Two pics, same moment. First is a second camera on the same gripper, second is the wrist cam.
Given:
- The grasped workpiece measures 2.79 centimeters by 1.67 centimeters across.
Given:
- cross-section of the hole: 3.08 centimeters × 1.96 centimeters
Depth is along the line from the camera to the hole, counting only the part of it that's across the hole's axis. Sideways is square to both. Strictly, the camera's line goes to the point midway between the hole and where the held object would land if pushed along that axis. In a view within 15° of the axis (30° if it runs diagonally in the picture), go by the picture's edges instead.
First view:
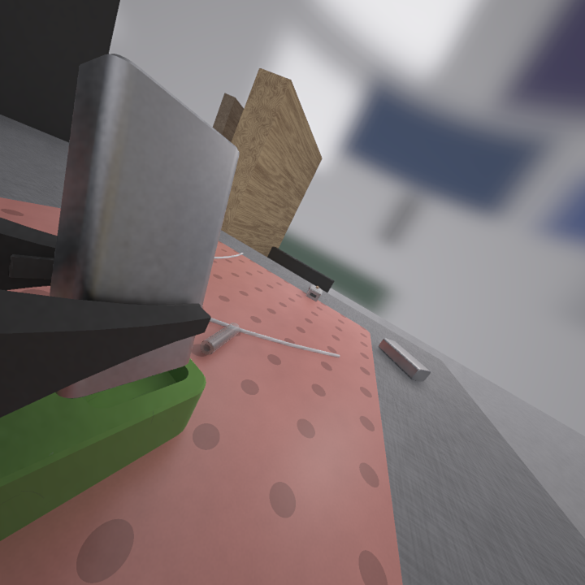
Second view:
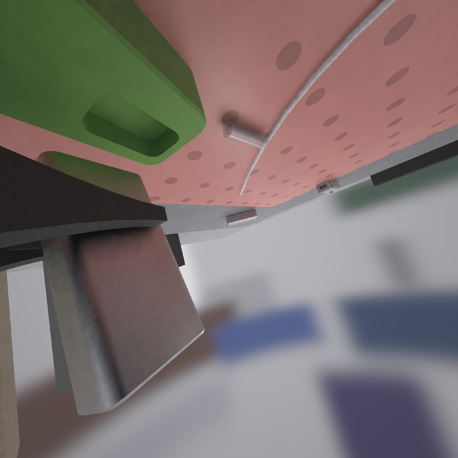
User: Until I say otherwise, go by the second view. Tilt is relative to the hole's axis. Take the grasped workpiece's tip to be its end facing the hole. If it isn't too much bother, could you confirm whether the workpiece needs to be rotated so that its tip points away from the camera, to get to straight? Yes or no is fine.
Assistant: No
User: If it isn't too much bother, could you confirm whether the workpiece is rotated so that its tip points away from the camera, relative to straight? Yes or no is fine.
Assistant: Yes
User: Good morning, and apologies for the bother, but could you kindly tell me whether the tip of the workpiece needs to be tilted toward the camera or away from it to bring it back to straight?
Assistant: Toward
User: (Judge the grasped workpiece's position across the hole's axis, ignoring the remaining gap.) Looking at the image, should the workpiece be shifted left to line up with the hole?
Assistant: No
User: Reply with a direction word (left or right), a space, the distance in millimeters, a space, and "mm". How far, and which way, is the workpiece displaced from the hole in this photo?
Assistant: left 16.4 mm
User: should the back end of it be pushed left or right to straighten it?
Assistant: left
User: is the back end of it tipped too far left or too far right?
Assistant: right
